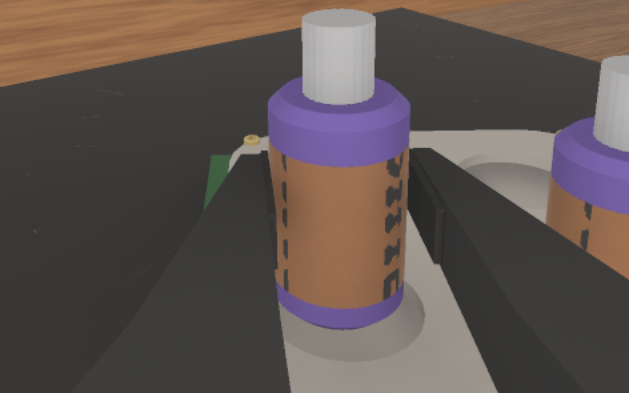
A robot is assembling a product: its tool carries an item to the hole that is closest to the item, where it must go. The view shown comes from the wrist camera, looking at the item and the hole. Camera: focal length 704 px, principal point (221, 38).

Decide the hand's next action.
It's lined up and straight, so guide it straight in.
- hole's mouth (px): (343, 304)
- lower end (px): (336, 294)
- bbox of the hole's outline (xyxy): [265, 259, 424, 361]
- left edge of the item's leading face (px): (284, 290)
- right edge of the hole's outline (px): (424, 310)
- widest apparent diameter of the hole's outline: 161 px
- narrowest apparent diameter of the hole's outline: 101 px
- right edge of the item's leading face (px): (390, 297)
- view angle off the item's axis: 54°
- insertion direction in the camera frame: [0.04, 0.96, 0.28]
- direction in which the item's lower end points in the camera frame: [0.04, 0.96, 0.28]
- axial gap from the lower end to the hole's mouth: 2 mm
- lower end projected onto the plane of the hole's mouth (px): (336, 305)
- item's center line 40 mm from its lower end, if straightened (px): (338, 74)
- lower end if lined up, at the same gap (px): (343, 293)
